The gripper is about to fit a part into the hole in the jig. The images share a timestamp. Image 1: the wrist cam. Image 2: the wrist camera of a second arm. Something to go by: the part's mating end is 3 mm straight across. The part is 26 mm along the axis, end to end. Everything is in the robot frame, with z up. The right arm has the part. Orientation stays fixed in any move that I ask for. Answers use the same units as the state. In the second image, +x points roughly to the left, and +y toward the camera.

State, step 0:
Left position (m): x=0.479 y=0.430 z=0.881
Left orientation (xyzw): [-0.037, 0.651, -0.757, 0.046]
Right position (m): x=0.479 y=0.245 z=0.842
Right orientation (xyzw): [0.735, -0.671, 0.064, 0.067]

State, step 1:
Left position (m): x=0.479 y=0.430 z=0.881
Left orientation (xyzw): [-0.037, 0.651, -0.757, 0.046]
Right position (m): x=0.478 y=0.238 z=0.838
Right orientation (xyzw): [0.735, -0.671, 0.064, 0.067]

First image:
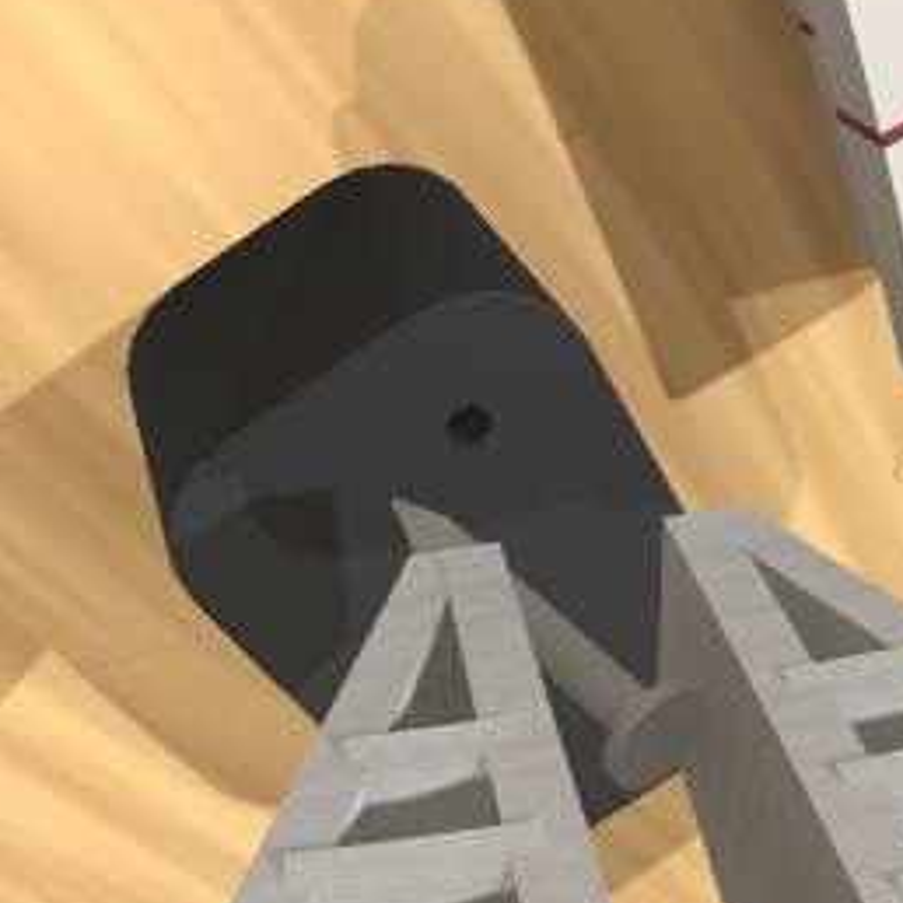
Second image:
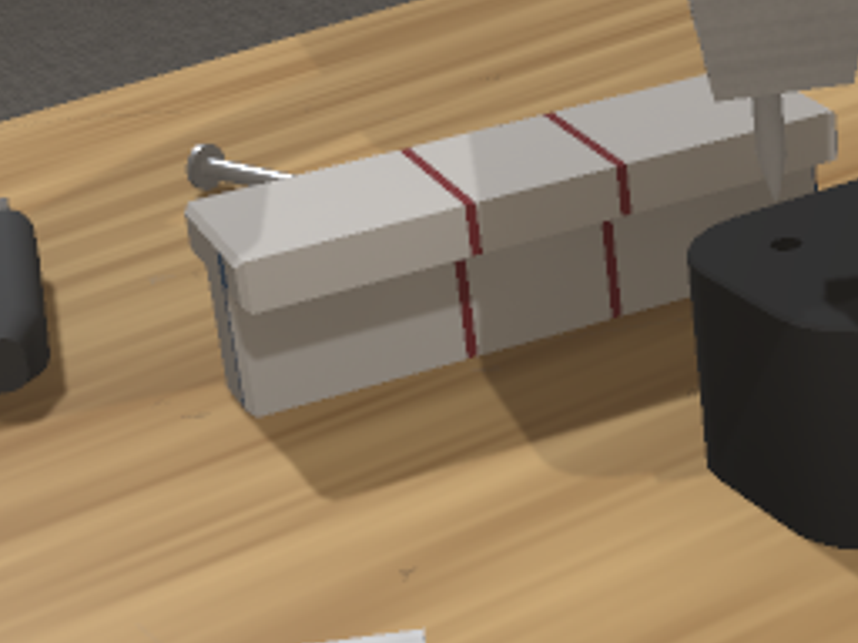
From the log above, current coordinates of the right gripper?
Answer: x=0.478 y=0.238 z=0.838

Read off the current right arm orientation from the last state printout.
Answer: [0.735, -0.671, 0.064, 0.067]

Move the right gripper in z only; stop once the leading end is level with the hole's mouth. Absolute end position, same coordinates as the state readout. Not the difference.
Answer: x=0.478 y=0.238 z=0.830
